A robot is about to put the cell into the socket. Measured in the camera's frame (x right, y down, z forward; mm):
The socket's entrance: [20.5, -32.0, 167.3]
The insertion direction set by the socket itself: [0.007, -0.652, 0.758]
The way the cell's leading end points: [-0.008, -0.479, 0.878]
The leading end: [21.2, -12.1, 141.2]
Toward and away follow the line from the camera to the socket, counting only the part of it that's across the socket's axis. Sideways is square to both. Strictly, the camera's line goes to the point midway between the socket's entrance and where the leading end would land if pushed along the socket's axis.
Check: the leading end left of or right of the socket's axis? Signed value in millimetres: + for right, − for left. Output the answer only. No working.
1.3

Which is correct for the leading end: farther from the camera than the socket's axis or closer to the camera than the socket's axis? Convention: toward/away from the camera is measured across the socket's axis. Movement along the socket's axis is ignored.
closer

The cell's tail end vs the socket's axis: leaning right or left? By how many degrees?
right, 4°

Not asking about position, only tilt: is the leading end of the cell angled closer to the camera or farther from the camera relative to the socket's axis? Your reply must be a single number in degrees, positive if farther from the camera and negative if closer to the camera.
12
